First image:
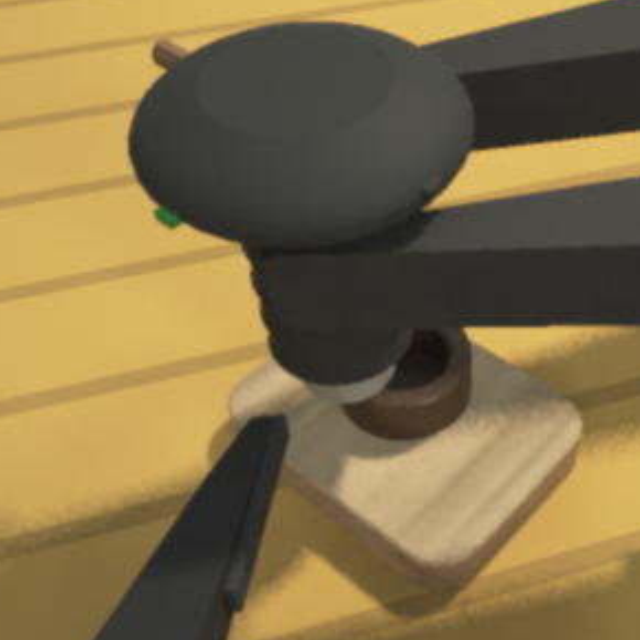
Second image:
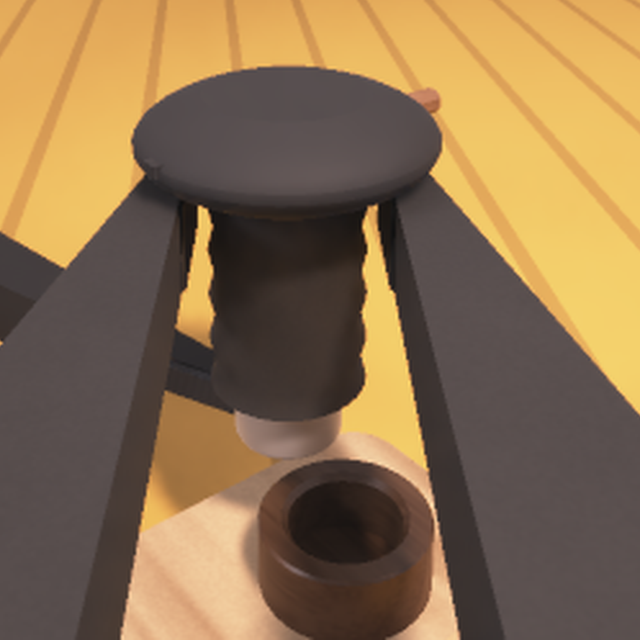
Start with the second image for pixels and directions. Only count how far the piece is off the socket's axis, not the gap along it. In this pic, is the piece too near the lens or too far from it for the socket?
Too far
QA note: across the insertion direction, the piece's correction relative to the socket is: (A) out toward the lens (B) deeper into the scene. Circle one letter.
A
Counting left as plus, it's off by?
8.6 mm
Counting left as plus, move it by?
-8.6 mm
